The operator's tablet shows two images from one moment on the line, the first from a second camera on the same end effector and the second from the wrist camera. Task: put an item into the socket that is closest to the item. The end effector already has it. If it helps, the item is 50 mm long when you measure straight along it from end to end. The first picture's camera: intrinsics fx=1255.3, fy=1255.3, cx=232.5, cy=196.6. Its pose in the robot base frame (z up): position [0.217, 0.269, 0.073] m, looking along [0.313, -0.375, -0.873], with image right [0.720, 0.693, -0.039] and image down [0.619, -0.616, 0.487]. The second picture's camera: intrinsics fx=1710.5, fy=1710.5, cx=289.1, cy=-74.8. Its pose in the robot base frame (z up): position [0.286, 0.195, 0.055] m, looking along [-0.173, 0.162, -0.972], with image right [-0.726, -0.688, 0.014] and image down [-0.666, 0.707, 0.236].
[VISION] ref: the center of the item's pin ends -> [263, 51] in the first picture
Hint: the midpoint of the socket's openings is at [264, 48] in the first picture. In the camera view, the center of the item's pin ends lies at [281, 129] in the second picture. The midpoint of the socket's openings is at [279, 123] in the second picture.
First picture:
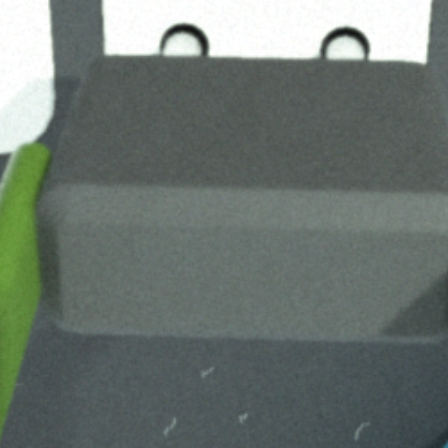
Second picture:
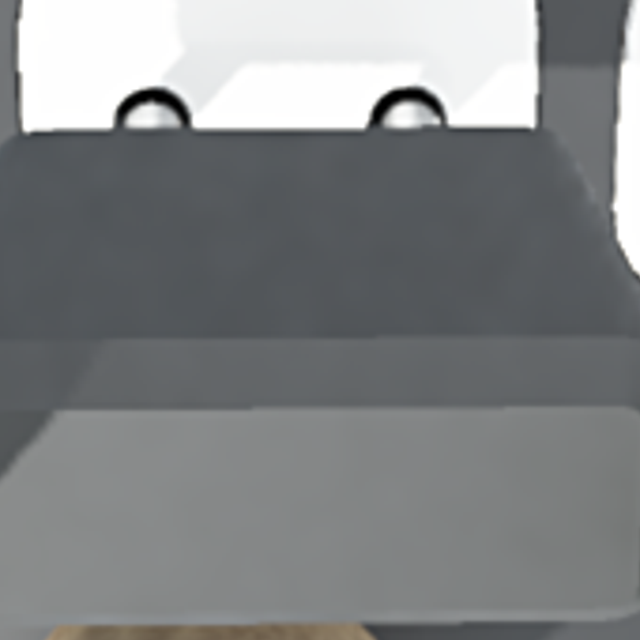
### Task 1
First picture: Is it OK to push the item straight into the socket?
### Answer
Yes. It's lined up and straight, so guide it straight in.
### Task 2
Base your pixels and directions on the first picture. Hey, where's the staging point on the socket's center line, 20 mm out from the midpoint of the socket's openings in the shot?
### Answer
[261, 121]
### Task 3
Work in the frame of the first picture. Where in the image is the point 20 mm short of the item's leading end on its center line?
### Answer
[260, 125]
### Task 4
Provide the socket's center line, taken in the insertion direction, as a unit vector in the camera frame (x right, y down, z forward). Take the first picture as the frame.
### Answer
[0.04, -0.49, 0.87]
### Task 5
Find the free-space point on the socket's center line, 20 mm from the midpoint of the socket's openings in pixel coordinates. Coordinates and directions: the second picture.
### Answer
[282, 234]
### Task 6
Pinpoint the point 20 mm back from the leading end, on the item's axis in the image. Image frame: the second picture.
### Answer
[284, 241]
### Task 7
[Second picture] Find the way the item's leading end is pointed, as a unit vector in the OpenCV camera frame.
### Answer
[-0.01, -0.24, 0.97]
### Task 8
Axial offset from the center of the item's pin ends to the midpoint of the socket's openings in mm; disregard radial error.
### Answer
1.0 mm
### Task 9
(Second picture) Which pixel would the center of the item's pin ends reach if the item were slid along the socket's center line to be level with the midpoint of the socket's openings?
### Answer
[281, 124]
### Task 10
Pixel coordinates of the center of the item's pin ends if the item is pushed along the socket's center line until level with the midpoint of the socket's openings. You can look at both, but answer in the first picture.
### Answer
[263, 47]
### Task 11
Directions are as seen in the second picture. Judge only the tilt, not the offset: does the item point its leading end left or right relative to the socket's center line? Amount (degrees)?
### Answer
0°
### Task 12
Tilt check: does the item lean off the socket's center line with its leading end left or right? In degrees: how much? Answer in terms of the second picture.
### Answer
0°
